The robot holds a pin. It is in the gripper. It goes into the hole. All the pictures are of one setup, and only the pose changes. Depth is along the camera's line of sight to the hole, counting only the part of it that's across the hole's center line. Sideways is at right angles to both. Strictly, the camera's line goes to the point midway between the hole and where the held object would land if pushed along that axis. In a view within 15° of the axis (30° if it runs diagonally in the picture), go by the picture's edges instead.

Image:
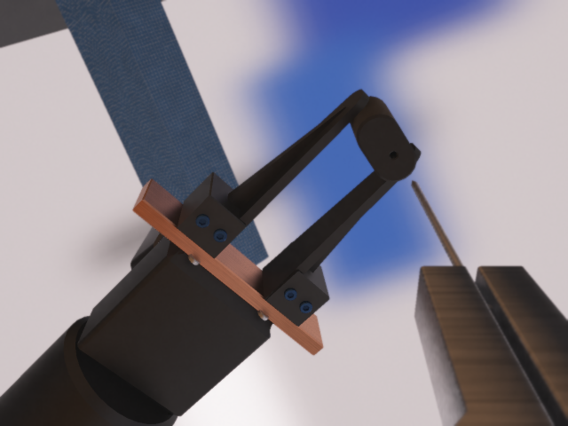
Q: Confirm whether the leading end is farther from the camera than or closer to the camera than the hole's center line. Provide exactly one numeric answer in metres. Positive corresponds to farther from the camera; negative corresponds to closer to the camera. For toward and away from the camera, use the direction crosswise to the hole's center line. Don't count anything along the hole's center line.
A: -0.003
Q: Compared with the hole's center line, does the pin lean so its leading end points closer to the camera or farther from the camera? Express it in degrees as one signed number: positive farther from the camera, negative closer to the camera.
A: 0
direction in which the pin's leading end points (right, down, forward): [0.00, -0.43, 0.90]

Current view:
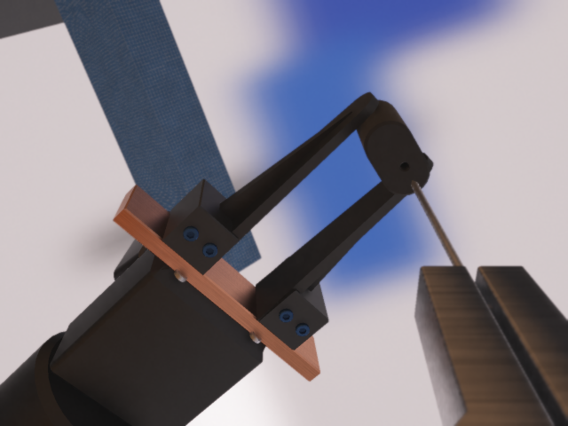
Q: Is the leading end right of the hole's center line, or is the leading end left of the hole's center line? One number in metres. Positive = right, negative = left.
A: 0.000
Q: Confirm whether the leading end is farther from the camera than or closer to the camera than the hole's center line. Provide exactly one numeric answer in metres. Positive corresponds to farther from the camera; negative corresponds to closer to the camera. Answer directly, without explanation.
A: 0.000
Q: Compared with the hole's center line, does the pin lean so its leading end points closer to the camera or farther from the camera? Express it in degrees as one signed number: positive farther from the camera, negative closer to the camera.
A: 0
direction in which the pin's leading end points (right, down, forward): [0.00, -0.43, 0.90]

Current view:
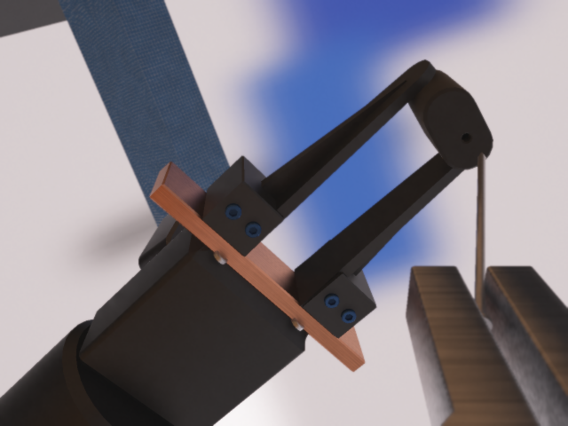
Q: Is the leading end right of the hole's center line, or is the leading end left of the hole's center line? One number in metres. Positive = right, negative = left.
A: 0.003
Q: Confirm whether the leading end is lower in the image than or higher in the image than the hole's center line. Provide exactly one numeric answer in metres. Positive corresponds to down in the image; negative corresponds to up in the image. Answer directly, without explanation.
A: 0.002
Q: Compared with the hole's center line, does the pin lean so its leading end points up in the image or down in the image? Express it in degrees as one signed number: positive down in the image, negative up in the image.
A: -10
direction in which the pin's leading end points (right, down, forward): [0.28, -0.57, 0.78]

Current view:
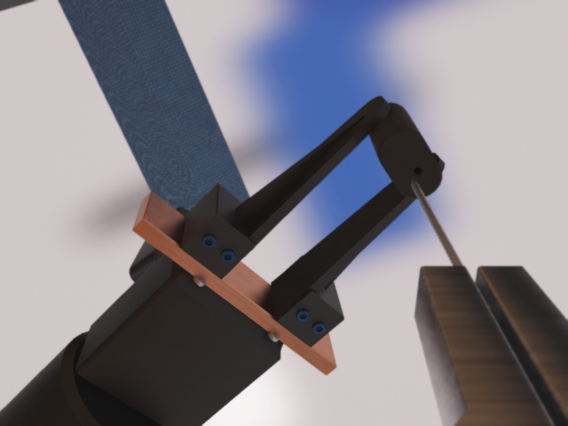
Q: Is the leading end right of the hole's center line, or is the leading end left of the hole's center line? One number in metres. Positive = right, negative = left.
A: -0.002
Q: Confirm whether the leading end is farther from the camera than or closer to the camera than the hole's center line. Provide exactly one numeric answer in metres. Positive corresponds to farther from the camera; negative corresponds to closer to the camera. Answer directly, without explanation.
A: -0.005
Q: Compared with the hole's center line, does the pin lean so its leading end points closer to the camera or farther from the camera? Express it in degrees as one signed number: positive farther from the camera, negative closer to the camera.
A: 3
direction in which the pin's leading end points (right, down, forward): [0.00, -0.43, 0.90]

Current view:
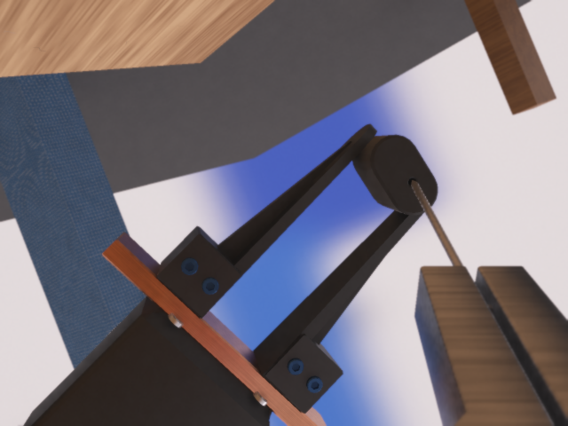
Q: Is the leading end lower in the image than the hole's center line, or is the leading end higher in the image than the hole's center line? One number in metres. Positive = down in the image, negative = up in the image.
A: 0.000
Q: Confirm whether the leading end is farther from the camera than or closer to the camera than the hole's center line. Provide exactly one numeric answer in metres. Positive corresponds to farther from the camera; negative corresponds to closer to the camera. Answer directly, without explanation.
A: -0.002
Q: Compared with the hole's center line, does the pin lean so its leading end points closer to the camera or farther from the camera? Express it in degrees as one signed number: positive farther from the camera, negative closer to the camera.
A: 2
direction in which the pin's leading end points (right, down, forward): [0.00, -0.43, 0.90]

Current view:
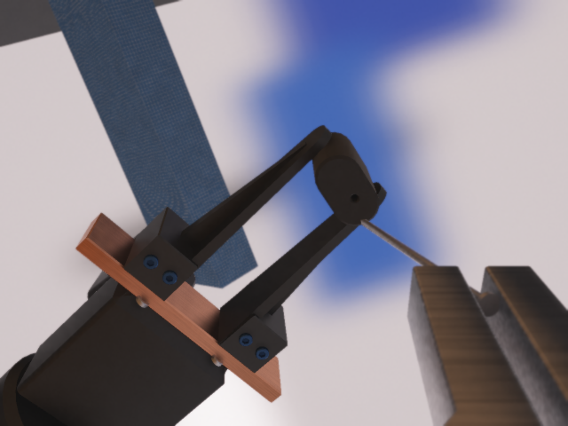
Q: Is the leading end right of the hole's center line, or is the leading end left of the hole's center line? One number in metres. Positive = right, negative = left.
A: 0.000
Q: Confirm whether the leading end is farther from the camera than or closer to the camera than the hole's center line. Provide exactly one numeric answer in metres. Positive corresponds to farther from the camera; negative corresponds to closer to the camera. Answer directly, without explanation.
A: 0.000
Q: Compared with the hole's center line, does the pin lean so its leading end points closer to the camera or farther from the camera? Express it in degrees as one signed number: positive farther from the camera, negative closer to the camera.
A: 7
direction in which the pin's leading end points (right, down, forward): [-0.23, -0.22, 0.95]
